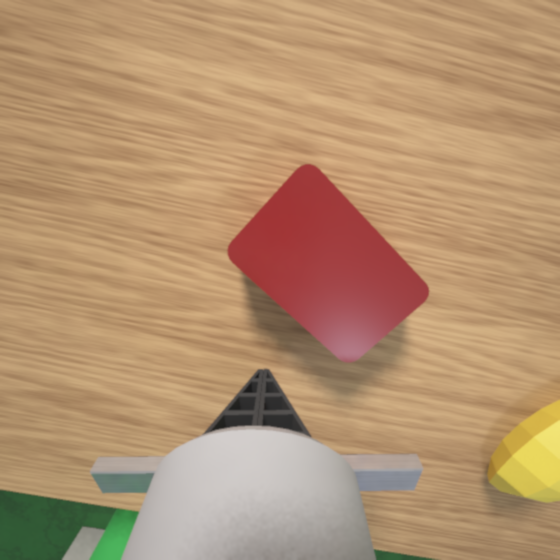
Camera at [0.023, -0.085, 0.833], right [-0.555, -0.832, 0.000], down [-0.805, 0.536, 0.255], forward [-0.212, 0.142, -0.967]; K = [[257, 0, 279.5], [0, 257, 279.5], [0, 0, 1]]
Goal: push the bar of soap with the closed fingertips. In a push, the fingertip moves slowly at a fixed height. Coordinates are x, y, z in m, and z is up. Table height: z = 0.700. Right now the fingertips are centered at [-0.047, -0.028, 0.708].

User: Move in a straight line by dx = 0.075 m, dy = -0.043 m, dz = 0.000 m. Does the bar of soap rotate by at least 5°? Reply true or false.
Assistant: true

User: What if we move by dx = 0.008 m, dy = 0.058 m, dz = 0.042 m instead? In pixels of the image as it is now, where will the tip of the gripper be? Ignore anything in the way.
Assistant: [135, 488]

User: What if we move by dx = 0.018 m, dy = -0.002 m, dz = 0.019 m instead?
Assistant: [244, 371]

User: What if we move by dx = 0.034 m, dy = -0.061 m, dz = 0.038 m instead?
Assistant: [345, 292]

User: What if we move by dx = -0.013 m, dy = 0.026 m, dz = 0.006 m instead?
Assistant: [237, 423]
